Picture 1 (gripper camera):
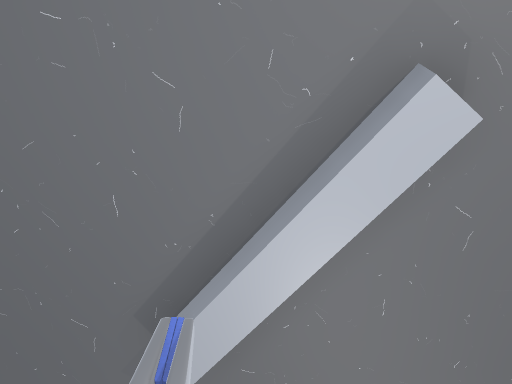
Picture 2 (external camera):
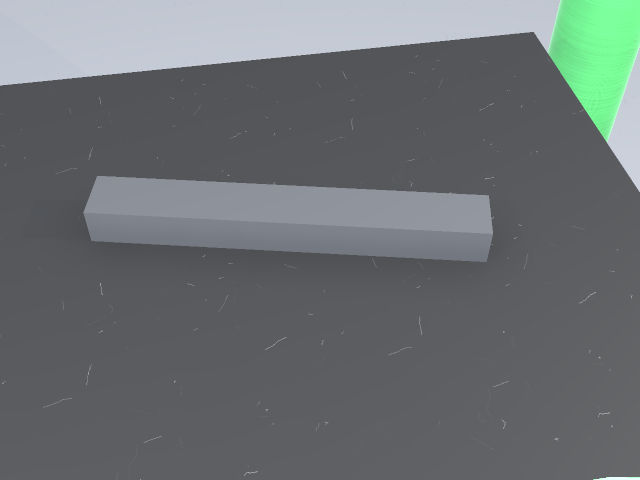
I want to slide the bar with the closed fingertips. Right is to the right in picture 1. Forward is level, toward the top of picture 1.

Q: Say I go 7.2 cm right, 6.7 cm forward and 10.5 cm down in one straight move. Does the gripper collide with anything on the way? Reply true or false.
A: false
